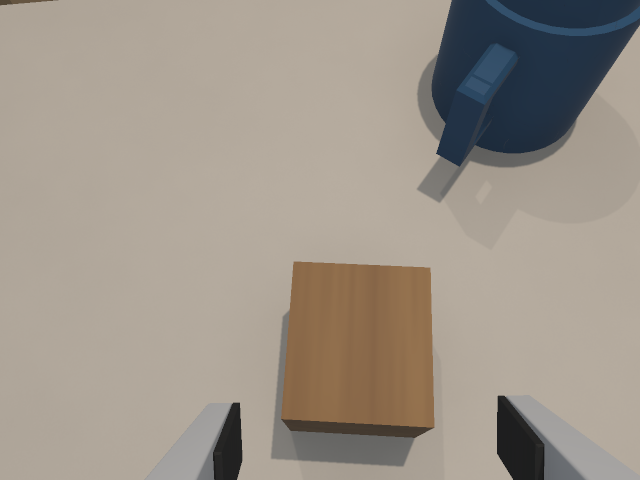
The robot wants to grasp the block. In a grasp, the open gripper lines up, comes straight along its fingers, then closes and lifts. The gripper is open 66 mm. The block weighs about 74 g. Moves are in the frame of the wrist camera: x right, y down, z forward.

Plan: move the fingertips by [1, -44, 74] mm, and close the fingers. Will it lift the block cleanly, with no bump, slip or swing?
Yes.
